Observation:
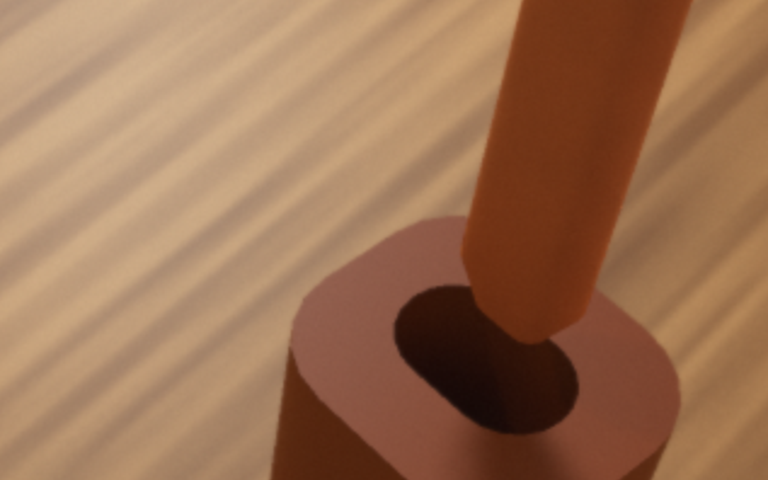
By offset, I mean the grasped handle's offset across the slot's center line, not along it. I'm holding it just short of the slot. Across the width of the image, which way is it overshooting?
To the right.
